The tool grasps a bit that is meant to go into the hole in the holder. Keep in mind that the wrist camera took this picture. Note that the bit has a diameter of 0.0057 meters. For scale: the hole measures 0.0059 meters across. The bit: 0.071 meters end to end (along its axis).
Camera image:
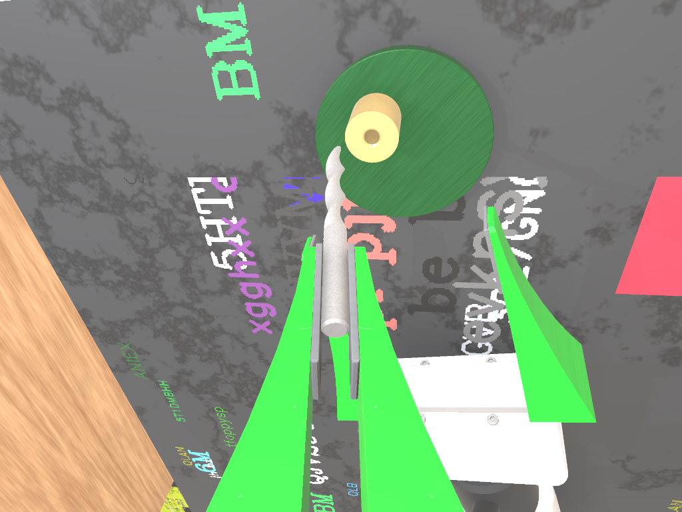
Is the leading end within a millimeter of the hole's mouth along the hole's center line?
No

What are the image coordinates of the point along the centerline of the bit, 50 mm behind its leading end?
(335, 260)

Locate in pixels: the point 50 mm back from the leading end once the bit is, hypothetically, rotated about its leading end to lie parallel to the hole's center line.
(300, 249)

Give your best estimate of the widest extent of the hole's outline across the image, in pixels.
16 px

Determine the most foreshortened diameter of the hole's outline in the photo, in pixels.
15 px

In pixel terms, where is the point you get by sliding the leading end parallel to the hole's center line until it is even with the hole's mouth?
(349, 113)

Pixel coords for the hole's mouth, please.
(371, 137)

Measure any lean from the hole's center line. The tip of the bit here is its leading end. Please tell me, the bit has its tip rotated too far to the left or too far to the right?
Too far to the left.

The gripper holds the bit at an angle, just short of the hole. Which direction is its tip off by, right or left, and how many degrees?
Left, 10 degrees

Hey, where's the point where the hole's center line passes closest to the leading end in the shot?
(361, 180)

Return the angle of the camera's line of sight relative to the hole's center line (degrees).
24°

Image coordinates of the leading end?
(335, 153)

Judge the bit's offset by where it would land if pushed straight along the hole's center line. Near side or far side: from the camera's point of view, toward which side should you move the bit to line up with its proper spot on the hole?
Far side

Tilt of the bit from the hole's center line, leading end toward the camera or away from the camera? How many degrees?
Toward, 1°

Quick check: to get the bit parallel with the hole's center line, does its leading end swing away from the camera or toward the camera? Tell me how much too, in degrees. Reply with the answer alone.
Away, 1°
